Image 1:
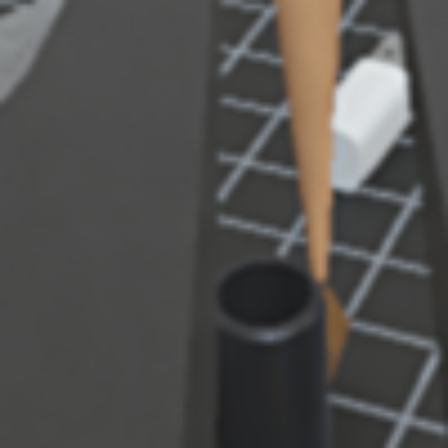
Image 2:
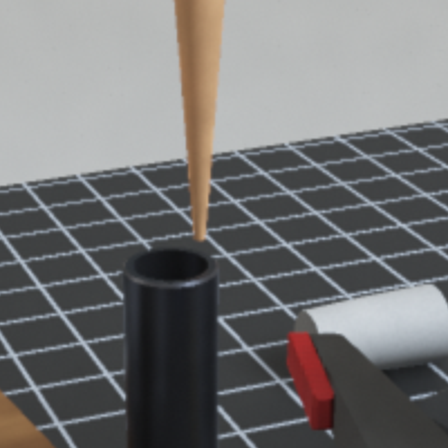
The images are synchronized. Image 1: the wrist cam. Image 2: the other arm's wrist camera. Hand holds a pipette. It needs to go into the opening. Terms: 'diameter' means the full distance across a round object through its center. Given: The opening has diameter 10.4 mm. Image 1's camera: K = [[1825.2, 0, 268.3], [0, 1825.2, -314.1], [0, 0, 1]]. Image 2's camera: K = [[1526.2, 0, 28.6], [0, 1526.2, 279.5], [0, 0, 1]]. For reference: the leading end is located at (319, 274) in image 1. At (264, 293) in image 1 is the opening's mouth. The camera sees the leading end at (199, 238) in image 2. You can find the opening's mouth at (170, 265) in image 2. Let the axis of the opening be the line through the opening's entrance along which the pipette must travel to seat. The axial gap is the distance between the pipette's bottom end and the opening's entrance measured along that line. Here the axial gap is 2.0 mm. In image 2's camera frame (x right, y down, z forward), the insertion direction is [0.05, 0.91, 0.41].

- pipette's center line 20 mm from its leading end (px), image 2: (199, 100)

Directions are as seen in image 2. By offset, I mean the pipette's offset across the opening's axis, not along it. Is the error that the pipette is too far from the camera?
Yes
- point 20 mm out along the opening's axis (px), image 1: (255, 139)
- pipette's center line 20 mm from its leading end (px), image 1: (312, 119)
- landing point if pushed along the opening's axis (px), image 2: (199, 251)
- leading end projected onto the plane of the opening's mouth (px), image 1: (320, 289)
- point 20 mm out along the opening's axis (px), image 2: (169, 125)
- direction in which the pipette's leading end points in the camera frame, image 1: [0.05, 0.92, 0.38]

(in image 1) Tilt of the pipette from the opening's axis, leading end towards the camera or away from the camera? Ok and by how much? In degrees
0°

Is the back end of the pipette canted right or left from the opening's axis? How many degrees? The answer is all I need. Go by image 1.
0°

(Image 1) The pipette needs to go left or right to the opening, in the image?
Left

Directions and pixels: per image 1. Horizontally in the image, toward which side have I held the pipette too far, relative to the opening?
The right.
